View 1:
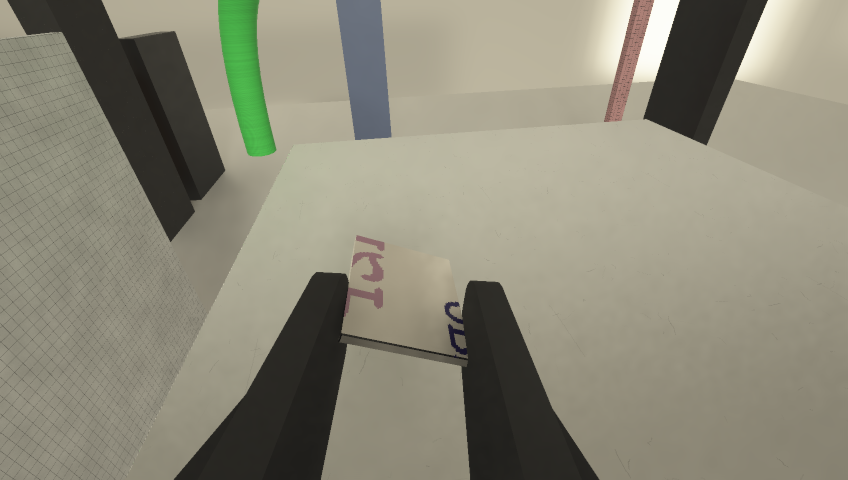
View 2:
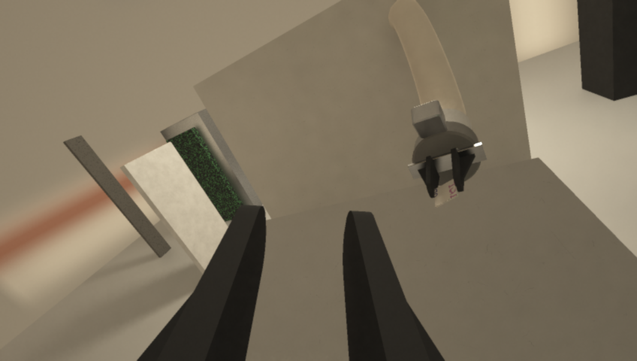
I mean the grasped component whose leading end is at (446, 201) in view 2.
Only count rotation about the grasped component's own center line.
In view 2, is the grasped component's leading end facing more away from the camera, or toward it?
Toward
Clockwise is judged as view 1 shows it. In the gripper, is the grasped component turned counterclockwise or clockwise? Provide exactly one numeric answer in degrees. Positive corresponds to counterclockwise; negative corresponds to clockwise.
-17
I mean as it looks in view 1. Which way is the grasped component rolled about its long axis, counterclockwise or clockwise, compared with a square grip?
Clockwise
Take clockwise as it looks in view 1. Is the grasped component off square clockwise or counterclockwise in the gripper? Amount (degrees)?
Clockwise, 17°
